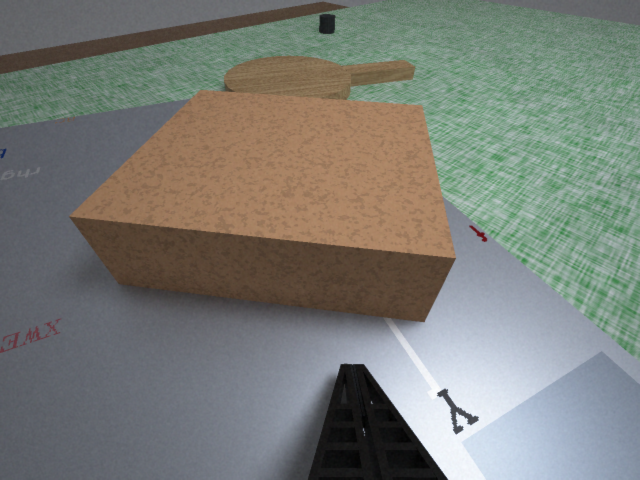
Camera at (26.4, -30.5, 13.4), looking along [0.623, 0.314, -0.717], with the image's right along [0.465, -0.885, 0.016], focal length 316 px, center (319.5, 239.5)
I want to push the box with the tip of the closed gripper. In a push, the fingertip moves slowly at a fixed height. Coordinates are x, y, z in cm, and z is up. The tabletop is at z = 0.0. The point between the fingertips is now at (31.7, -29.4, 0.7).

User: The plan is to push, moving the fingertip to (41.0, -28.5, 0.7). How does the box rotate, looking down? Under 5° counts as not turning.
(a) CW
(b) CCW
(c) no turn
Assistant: b

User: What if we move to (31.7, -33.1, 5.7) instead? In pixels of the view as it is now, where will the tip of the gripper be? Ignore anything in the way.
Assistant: (504, 359)

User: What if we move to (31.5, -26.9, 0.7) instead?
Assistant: (295, 345)

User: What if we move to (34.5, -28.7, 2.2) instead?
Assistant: (365, 289)

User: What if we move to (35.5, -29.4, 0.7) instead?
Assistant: (384, 297)
